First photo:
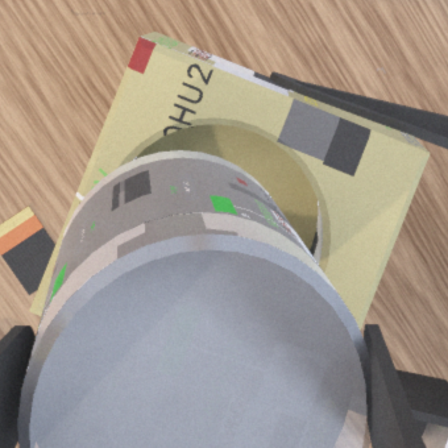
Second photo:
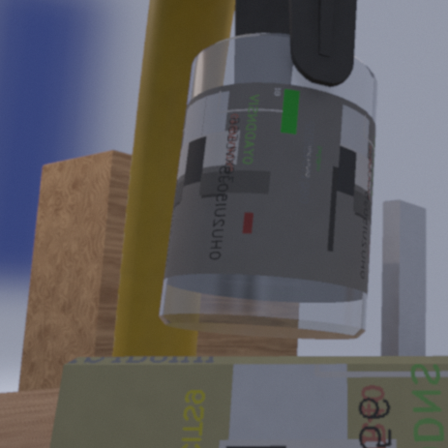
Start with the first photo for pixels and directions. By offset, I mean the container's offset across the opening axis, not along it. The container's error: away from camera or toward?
Away from the camera.

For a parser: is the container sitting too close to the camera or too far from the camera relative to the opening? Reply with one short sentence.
It is too far from the camera.

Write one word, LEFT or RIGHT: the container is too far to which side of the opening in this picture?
LEFT

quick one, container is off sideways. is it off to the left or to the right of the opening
to the left

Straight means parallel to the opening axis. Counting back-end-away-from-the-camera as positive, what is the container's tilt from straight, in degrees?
-3.0 degrees

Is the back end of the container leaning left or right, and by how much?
Right, 9.3°
